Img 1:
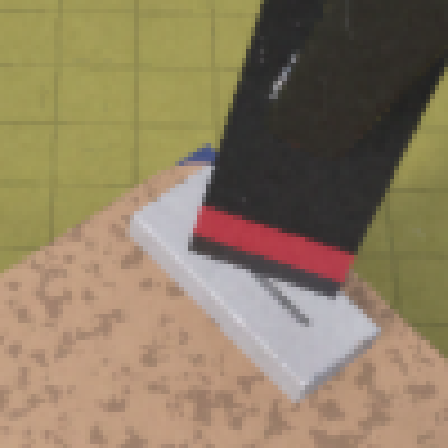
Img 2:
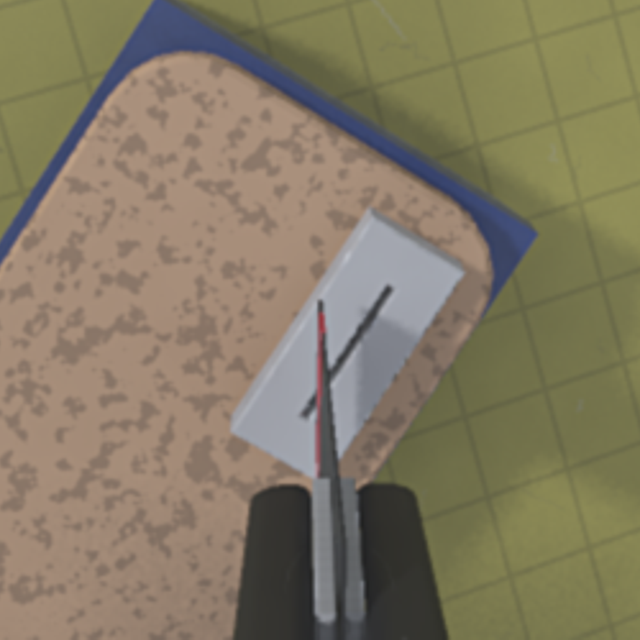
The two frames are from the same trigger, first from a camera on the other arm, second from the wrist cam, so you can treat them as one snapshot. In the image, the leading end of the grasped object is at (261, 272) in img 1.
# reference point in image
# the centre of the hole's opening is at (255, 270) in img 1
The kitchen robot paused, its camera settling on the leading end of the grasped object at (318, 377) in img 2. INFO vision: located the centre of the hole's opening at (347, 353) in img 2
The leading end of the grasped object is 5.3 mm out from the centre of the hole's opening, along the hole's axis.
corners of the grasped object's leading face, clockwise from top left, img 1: (190, 247), (334, 294), (333, 298), (188, 251)
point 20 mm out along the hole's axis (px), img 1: (286, 181)
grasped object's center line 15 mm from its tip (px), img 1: (287, 205)
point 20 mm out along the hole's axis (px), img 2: (356, 425)
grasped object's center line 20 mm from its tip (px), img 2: (325, 458)
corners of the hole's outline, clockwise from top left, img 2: (387, 285), (395, 290), (308, 420), (300, 416)
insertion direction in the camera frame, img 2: [-0.08, -0.12, 0.99]
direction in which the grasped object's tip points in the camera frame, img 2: [-0.09, -0.14, 0.99]
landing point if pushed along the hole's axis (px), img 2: (317, 359)
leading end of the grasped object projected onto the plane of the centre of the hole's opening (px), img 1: (253, 294)
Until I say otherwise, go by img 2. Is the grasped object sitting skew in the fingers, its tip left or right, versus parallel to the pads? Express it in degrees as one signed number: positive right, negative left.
-1
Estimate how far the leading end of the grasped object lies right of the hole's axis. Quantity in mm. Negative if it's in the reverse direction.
-4.0
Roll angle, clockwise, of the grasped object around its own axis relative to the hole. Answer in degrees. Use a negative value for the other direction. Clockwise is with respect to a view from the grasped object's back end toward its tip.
-32
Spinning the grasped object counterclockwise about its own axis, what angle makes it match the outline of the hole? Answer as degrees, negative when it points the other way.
-32
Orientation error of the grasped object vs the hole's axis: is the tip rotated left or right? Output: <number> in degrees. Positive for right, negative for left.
0
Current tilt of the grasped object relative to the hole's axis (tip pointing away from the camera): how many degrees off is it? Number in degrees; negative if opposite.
-1
